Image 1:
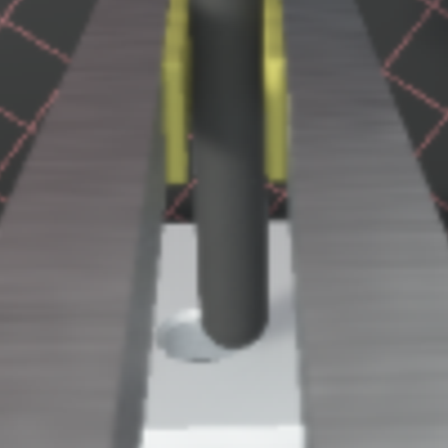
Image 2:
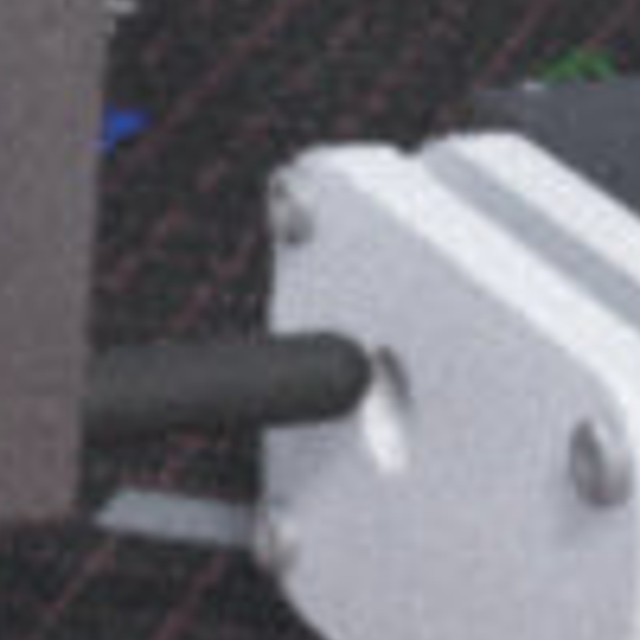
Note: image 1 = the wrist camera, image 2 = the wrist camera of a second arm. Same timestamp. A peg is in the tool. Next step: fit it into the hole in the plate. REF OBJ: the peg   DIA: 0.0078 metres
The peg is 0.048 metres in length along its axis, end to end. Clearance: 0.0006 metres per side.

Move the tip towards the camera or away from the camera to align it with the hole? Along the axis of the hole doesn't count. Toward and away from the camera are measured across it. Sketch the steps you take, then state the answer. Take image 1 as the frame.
Image 1: tip at (235, 343), hole at (201, 334)
Image 2: tip at (369, 371), hole at (387, 409)
Let g be the gap along the axis, d the offset away from image 1's camera, and s the offset to the right in image 1
s ≈ 3.7 mm
In image 1 it looks -1.1 mm out along the axis: 0.83 g + 0.55 d - 0.01 s = -1.1
In image 2 it looks -3.3 mm across the axis (down is positive): 0.93 d - 0.36 s = -3.3
Solving: g = 0.1 mm, d = -2.1 mm
Answer: Away

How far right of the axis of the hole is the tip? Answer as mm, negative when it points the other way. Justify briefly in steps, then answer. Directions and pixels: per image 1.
Tip at (235, 343), hole at (201, 334)
Gap along the axis ≈ 0.1 mm
Pushed straight in, it lands at (235, 344)
Its miss has a component of 33.3 px right
Scale that way ≈ 8.97 px/mm
Offset = 33.3 / 8.97 = 3.7 mm
Answer: +3.7
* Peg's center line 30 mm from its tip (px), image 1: (228, 96)
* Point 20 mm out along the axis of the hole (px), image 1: (195, 175)
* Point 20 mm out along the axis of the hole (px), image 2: (154, 434)
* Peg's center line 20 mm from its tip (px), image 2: (138, 395)
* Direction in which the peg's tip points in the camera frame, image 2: [0.98, -0.11, 0.16]
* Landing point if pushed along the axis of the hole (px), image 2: (371, 371)
